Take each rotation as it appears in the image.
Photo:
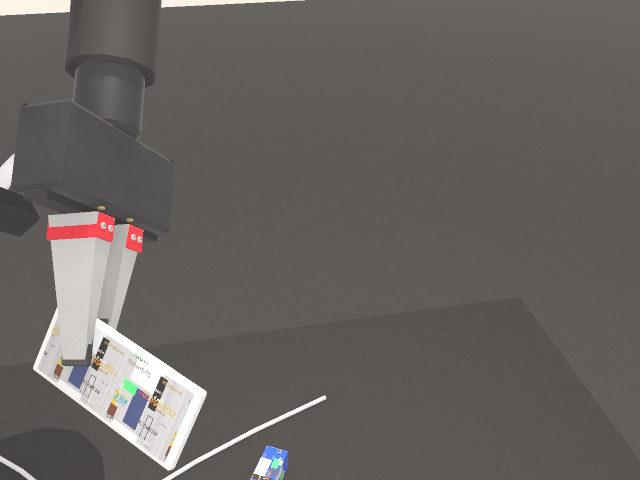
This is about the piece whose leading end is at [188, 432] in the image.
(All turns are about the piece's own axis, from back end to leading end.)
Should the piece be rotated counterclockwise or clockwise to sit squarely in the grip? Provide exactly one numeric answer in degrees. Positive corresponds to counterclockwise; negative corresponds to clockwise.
-10

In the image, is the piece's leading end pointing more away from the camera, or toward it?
toward
